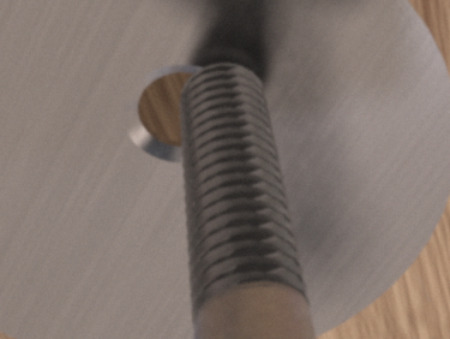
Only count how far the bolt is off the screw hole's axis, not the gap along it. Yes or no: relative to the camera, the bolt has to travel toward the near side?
No

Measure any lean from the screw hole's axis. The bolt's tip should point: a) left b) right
b

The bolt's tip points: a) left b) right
a

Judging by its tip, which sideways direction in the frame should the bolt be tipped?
Right

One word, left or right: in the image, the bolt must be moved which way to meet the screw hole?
left

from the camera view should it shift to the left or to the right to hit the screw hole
to the left

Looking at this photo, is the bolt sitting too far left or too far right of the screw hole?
It's sitting too far right.

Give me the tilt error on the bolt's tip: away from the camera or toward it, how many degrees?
Toward the camera, 4°
